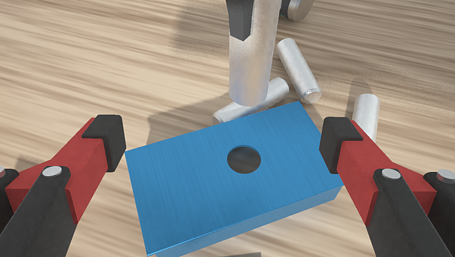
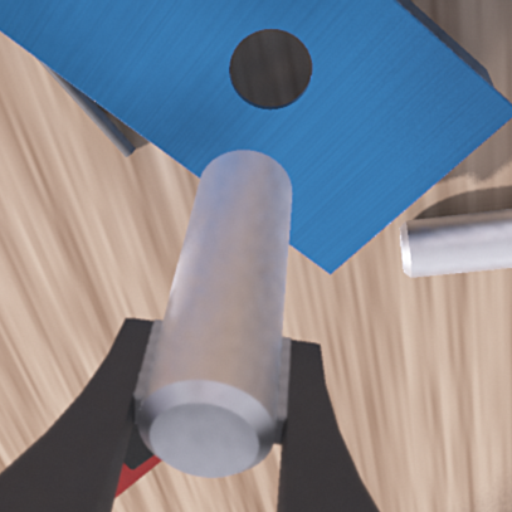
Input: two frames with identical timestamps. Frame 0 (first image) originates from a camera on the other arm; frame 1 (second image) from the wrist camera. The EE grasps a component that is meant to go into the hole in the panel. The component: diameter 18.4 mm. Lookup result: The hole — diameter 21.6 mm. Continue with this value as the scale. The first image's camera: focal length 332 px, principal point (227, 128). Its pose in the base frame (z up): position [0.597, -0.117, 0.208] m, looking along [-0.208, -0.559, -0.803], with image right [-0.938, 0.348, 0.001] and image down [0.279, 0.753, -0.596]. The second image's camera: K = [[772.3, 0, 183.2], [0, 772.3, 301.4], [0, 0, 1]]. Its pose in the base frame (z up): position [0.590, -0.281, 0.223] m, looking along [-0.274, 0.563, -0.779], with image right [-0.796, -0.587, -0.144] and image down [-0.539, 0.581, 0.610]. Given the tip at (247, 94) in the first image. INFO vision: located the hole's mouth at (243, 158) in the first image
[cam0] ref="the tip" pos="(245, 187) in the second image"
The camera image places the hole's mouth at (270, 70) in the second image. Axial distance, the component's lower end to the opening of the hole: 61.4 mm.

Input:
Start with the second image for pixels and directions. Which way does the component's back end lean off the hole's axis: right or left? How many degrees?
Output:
0.0°
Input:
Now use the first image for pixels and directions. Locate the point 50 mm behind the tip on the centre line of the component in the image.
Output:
(255, 1)
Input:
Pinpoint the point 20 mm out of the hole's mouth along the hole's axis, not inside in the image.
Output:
(245, 141)
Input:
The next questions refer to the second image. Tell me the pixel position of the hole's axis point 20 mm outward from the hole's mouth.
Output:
(265, 102)
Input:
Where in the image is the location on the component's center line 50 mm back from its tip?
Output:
(217, 356)
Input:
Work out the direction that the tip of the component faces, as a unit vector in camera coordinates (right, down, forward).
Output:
[0.14, -0.61, 0.78]
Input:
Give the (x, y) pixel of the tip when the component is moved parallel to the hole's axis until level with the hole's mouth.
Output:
(265, 70)
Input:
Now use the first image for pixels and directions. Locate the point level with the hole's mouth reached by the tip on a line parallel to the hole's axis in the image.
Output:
(242, 160)
